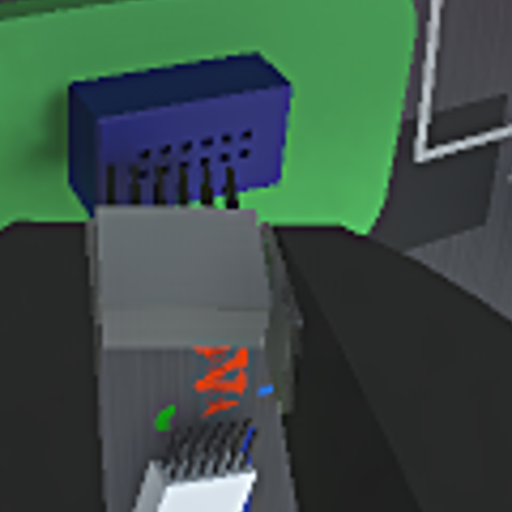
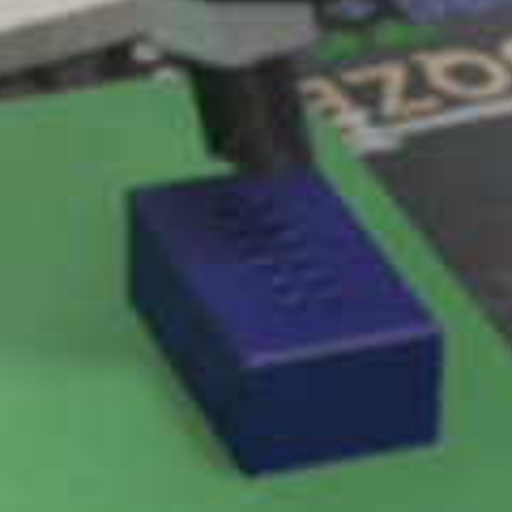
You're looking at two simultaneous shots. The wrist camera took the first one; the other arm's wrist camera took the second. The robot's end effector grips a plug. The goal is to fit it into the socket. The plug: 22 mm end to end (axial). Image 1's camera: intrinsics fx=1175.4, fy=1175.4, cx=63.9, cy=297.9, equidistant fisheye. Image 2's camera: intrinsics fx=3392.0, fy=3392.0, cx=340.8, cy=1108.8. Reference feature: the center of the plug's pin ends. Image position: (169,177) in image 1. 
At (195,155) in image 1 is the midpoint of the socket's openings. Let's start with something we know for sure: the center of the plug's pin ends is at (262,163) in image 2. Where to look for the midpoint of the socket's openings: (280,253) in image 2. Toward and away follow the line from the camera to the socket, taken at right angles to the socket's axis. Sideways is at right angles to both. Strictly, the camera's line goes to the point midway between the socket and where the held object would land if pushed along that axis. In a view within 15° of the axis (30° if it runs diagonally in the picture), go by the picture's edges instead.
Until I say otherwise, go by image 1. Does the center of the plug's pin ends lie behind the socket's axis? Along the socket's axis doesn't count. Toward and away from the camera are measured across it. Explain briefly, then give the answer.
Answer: Image 1: tip at (169,177), socket at (195,155)
Image 2: tip at (262,163), socket at (280,253)
Let g be the gap along the axis, d the offset away from image 1's camera, and s the offset to the right in image 1
s ≈ -3.8 mm
In image 1 it looks -0.1 mm out along the axis: 0.67 g + 0.74 d + 0.02 s = -0.1
In image 2 it looks 5.7 mm out along the axis: 0.87 g - 0.41 d - 0.27 s = 5.7
Solving: g = 3.8 mm, d = -3.4 mm
Final answer: no
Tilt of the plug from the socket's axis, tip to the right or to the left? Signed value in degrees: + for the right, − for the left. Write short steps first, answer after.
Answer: Tip at (169,177)
20 mm back along its center line: (182,315)
If it were straight, that would be at (256,287)
The difference has a component of 75.2 px to the left
At about 10.45 px/mm, that's 75.2 / 10.45 = 7.2 mm
Its back end leans asin(7.2 / 20) = 21° that way, so its tip points to the right
Final answer: +21
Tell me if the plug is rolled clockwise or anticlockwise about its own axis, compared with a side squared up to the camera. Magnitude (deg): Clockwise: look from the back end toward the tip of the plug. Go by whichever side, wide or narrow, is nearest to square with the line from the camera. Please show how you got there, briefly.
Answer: Across its tip, its midline runs from (106,176) to (231,178)
Square to the camera, that would run from (107,183) to (231,171)
So it's rolled about 8° clockwise
Final answer: clockwise, 8°
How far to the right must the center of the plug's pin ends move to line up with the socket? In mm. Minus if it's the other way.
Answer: +3.8
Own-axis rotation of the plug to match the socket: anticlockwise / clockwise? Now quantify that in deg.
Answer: clockwise, 1°
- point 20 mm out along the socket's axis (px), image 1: (282,257)
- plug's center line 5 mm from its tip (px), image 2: (244,87)
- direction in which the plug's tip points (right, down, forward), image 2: [0.23, 0.87, 0.44]
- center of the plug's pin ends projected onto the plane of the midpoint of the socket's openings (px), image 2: (261,215)
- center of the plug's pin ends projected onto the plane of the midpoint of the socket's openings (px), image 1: (154,159)
